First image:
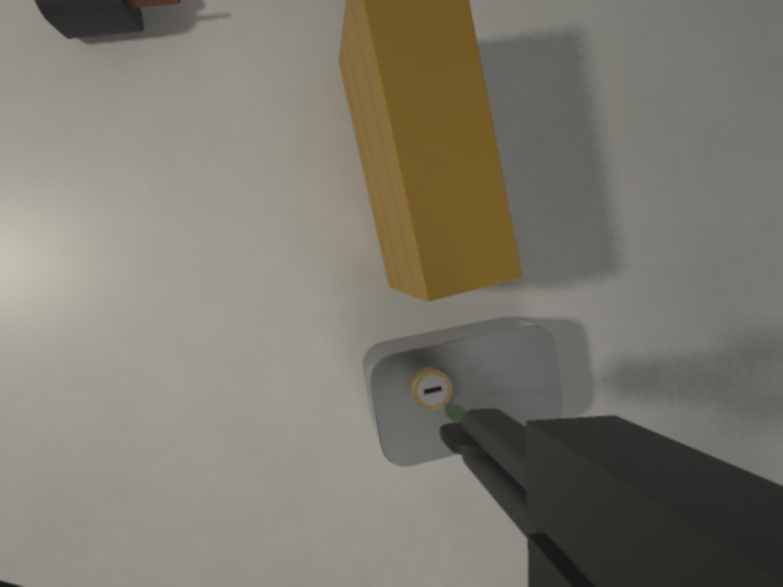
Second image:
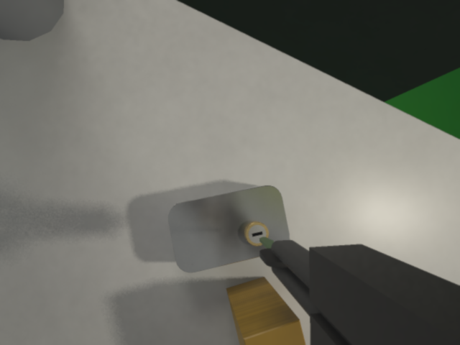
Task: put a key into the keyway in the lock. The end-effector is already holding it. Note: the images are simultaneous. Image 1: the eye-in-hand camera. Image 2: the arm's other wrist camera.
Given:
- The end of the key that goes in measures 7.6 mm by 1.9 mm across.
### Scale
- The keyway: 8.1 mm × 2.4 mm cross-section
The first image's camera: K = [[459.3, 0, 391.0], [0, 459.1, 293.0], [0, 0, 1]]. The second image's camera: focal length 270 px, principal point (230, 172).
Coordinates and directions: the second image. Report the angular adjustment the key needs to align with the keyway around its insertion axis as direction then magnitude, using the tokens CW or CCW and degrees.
CCW 10
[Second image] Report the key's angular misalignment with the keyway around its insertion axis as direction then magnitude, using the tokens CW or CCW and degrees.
CW 10
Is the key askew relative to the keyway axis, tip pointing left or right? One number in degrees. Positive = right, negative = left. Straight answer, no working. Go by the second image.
-1
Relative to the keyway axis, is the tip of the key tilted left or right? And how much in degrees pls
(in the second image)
left, 1°
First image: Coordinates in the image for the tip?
(447, 405)
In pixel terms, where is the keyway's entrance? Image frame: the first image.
(432, 390)
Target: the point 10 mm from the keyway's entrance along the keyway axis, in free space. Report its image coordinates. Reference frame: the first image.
(438, 396)
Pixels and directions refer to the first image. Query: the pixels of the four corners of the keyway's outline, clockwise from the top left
(423, 389), (441, 385), (442, 390), (424, 394)
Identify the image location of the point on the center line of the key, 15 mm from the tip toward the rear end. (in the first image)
(458, 415)
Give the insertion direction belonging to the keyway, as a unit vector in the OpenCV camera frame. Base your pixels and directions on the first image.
[-0.17, -0.07, 0.98]
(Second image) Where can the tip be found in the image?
(263, 238)
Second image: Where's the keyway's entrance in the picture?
(257, 234)
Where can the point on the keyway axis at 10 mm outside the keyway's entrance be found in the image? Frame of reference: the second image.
(260, 236)
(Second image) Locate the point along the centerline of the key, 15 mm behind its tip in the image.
(270, 244)
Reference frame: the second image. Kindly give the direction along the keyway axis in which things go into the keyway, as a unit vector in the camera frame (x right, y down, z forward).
[-0.14, 0.06, 0.99]
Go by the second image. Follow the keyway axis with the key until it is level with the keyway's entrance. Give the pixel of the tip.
(256, 233)
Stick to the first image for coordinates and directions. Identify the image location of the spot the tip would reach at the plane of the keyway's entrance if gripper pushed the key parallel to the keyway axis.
(434, 391)
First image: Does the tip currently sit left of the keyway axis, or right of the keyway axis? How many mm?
right, 0.6 mm
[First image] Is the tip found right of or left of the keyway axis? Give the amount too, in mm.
right, 0.6 mm
